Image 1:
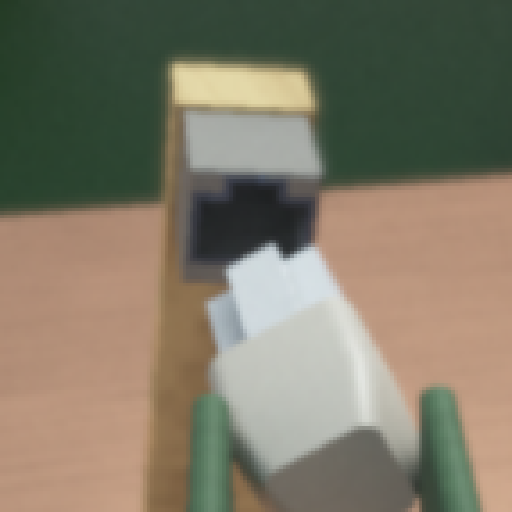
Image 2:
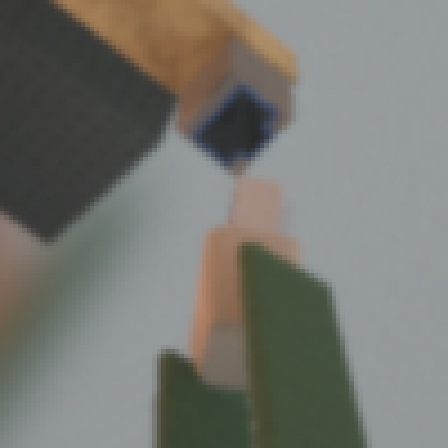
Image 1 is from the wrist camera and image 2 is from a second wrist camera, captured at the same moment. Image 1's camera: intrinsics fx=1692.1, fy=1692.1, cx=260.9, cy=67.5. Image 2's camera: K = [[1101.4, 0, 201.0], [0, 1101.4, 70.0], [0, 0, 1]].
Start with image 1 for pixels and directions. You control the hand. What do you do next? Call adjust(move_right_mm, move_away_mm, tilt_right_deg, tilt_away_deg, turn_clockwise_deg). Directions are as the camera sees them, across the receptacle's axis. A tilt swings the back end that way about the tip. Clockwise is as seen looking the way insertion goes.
adjust(-1.1, 3.9, -4, -1, 32)
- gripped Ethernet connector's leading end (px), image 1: (275, 299)
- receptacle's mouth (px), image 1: (251, 230)
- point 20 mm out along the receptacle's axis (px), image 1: (266, 318)
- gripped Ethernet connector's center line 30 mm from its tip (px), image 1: (335, 476)
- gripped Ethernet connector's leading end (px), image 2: (253, 211)
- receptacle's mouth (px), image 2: (234, 126)
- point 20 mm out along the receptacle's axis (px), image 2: (233, 183)
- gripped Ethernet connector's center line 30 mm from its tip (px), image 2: (243, 345)
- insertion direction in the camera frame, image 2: [0.04, -0.38, 0.93]
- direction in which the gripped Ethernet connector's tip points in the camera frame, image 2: [0.08, -0.43, 0.90]
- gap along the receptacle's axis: 23.7 mm
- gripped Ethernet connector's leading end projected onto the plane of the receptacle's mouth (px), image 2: (252, 141)
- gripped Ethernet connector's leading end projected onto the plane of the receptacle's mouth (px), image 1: (256, 196)
